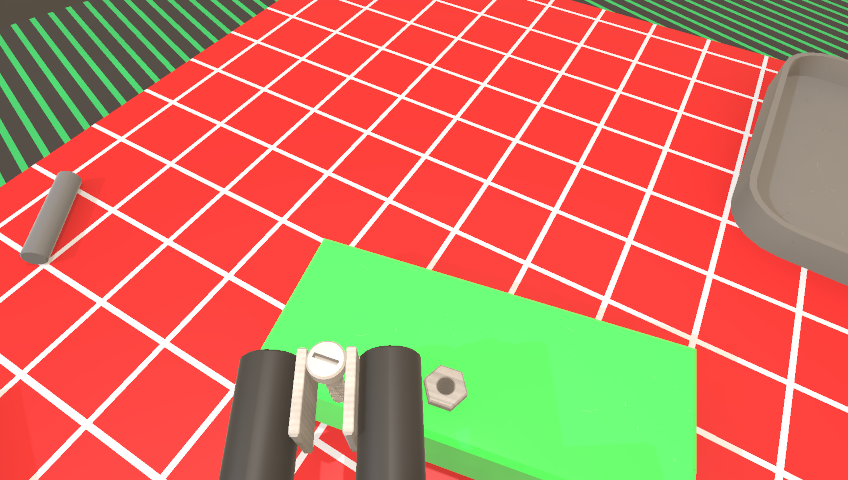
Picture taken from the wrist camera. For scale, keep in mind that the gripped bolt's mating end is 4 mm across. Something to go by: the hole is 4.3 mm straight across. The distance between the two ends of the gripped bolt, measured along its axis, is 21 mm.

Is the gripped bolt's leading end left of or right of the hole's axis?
left
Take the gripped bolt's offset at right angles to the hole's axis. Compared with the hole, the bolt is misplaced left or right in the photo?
Left
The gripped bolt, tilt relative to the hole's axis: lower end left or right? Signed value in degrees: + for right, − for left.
+1
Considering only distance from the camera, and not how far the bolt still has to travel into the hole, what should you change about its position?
Move it farther from the camera
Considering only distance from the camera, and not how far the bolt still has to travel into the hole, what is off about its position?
It is too close to the camera
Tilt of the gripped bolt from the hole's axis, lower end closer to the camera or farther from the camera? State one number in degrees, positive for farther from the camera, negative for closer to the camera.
+2
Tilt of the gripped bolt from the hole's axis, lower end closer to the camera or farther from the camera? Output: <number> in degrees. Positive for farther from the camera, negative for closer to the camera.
+2
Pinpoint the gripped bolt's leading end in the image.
(339, 394)
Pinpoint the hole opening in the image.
(445, 385)
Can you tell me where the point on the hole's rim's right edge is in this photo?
(454, 385)
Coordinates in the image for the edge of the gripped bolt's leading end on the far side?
(340, 385)
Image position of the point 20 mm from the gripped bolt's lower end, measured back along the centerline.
(326, 360)
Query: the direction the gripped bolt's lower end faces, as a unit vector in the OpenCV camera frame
[0.00, 0.57, 0.82]
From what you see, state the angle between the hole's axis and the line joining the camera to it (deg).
21°
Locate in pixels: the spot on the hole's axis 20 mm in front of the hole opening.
(452, 350)
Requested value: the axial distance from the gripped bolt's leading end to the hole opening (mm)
8 mm
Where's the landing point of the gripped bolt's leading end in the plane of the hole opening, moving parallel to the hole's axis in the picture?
(343, 406)
